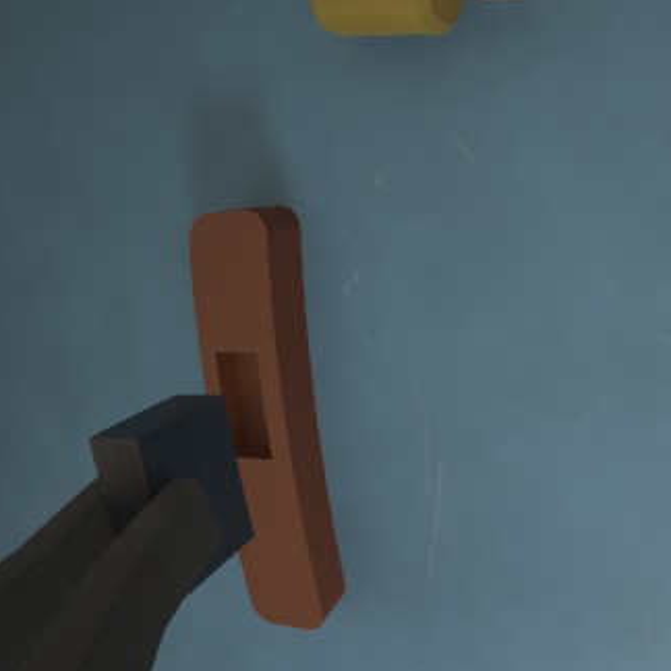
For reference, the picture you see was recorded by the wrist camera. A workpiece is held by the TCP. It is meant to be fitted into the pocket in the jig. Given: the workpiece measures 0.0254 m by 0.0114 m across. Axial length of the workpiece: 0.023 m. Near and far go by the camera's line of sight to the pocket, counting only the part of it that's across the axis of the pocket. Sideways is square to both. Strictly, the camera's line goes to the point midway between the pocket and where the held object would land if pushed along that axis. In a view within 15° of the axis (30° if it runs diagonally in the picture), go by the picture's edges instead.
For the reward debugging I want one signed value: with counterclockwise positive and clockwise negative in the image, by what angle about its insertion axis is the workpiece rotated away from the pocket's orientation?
3°
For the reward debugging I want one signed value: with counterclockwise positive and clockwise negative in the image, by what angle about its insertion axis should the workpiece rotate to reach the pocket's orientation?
-3°
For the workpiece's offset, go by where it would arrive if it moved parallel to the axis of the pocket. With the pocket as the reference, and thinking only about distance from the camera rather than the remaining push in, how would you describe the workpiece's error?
Closer to the camera than the target
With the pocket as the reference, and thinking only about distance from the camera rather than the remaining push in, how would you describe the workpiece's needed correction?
Further from the camera
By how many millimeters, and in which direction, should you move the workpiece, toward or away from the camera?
26.6 mm away from the camera
